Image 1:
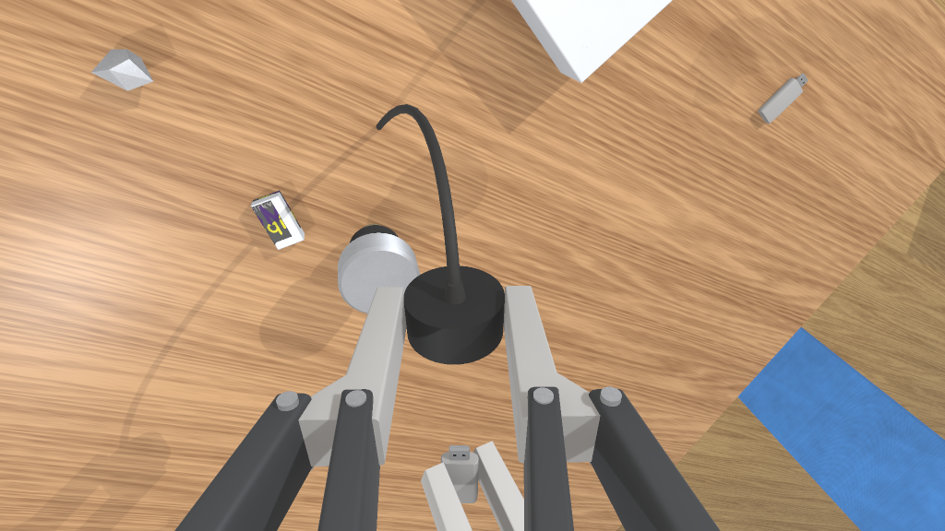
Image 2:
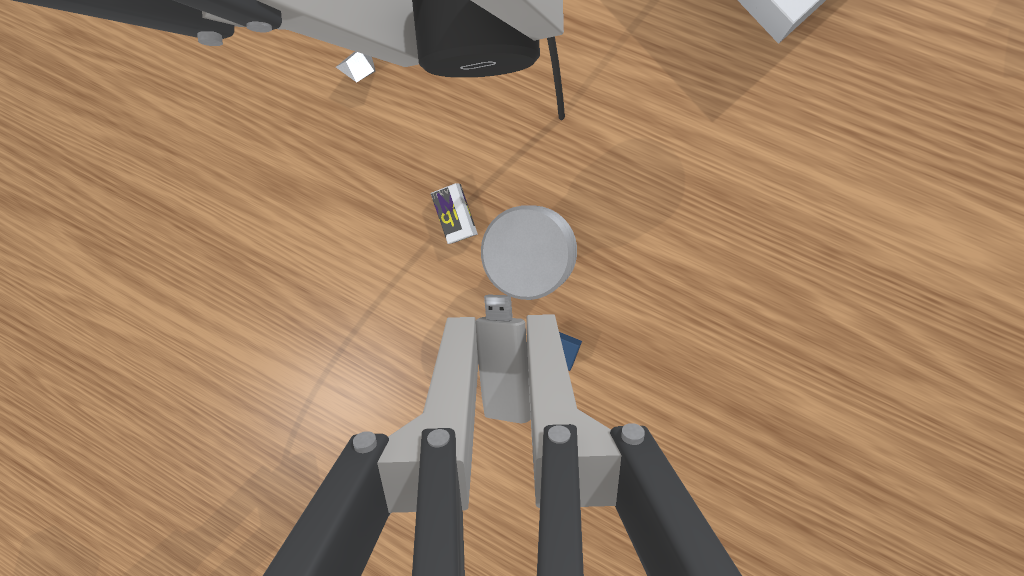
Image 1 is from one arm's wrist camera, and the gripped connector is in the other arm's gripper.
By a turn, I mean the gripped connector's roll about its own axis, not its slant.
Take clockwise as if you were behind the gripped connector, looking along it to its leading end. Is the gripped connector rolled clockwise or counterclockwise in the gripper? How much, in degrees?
29° counterclockwise

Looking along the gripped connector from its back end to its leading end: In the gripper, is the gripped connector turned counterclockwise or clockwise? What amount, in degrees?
29° counterclockwise

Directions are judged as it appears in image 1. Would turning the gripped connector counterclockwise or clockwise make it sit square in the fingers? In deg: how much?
29° counterclockwise

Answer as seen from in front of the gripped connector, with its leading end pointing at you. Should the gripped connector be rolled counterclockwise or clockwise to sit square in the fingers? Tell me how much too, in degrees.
29° counterclockwise
